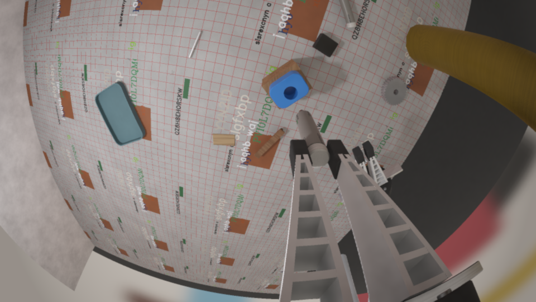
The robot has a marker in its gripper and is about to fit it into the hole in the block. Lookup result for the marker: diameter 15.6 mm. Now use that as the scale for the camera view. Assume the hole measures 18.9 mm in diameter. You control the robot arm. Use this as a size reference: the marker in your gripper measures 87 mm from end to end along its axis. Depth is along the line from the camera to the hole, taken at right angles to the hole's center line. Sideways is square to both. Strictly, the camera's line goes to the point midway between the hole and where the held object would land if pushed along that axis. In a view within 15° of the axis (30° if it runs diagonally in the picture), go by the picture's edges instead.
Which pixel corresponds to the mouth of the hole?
(290, 93)

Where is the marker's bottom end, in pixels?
(300, 109)

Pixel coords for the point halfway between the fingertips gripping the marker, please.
(315, 148)

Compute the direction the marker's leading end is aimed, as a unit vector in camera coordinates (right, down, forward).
[0.01, -0.54, 0.84]

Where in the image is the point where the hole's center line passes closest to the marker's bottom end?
(297, 111)

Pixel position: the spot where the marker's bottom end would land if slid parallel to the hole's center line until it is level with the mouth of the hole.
(292, 92)
